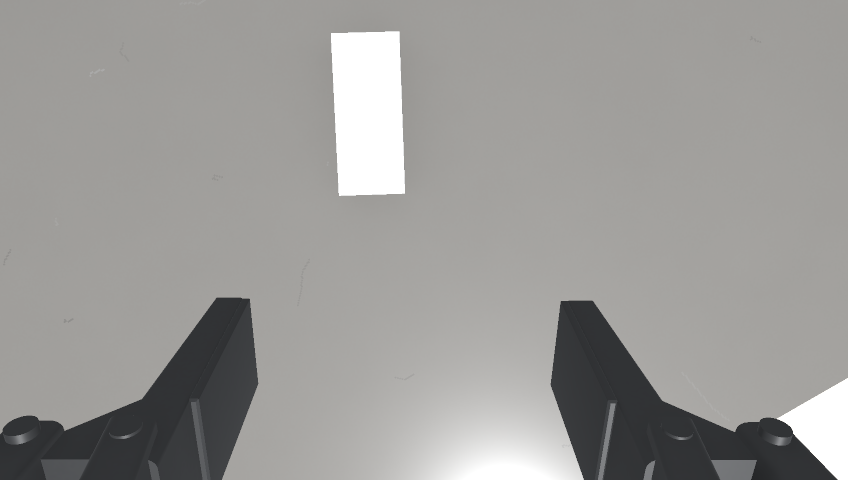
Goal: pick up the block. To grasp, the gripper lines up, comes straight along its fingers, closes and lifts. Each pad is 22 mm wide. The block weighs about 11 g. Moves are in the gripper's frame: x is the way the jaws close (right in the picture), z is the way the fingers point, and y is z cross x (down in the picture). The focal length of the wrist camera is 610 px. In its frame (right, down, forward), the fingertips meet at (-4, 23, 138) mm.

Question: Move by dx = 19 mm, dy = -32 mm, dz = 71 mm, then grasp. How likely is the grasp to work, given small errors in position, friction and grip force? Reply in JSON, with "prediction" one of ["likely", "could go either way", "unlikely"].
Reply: {"prediction": "unlikely"}

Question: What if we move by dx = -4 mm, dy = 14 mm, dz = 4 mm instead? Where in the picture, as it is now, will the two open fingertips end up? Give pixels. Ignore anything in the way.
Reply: (245, 384) and (528, 385)

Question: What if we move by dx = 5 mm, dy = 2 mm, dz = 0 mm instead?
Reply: (277, 348) and (576, 350)
